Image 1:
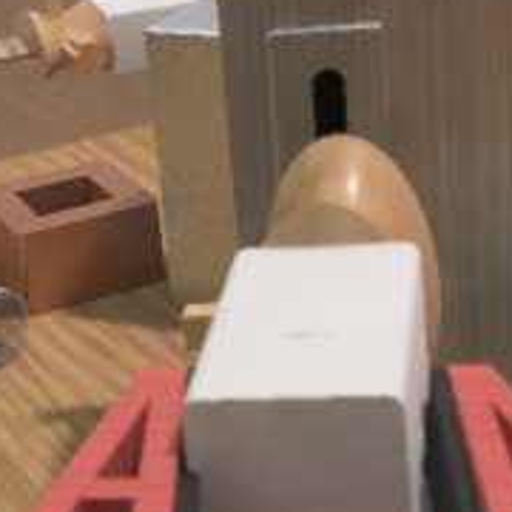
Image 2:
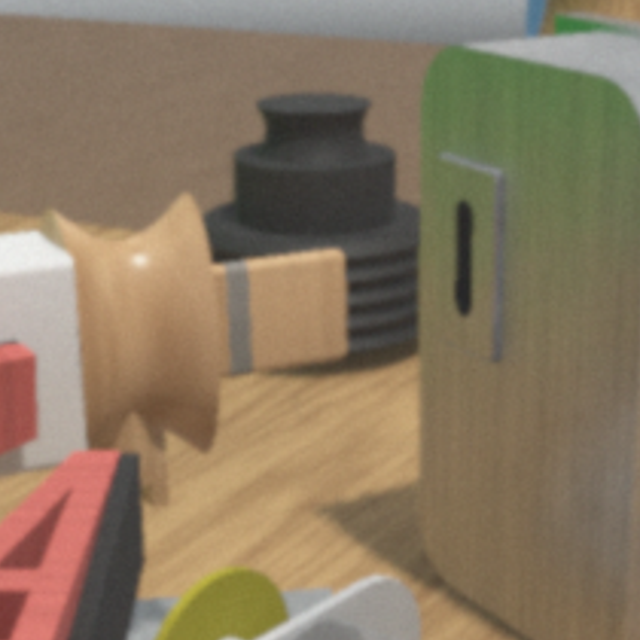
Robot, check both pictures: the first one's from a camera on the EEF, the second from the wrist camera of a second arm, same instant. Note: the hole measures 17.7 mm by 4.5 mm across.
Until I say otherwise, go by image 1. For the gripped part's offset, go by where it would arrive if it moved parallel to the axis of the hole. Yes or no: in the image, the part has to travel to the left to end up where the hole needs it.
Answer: Yes
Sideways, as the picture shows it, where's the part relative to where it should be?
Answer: Too far right
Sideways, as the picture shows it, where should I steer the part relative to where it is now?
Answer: Further left
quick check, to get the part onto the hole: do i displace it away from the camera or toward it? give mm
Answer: toward the camera, 2.4 mm
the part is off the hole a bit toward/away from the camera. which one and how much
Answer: away, 2.4 mm
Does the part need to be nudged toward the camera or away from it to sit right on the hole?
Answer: Toward it
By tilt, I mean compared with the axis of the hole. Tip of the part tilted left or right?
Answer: Right
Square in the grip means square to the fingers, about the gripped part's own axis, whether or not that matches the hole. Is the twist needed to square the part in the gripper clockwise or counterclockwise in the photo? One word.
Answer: clockwise
